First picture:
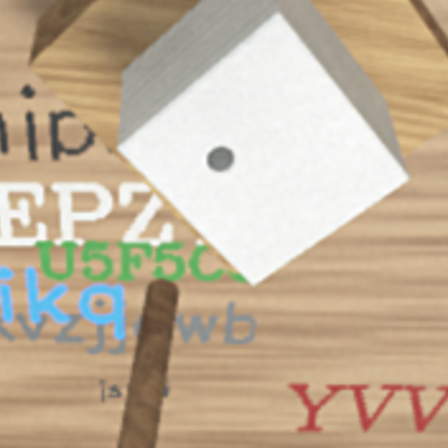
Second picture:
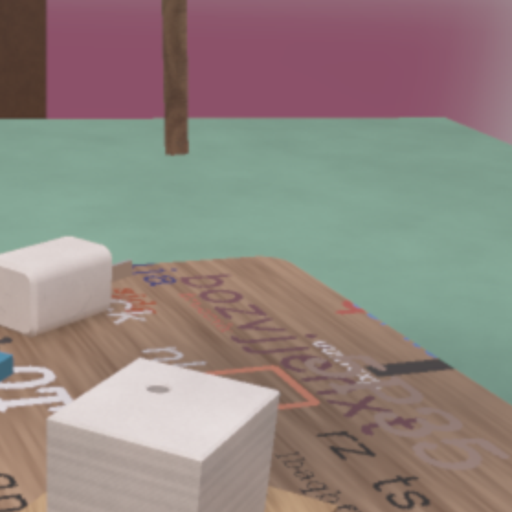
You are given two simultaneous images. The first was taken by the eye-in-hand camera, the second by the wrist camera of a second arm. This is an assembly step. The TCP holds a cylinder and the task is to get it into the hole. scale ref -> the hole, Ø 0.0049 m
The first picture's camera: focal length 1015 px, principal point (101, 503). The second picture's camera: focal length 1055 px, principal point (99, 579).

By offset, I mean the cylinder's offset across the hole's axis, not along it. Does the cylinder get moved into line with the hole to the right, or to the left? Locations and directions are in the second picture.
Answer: left
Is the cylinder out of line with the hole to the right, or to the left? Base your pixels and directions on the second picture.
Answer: right
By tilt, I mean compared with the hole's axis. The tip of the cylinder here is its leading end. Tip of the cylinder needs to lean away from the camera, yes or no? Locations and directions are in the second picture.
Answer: Yes
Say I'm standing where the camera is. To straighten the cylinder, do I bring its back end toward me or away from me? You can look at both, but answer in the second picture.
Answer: Toward
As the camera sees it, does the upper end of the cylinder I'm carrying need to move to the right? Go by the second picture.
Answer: Yes
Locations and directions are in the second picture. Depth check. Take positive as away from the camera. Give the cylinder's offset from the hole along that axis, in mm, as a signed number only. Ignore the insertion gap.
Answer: +10.6
